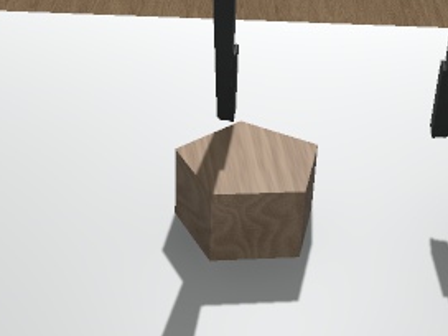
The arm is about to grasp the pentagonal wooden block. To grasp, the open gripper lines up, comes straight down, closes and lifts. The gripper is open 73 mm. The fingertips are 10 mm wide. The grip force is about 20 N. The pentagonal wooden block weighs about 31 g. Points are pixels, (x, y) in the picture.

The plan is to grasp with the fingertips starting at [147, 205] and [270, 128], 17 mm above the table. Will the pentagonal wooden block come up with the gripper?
Yes
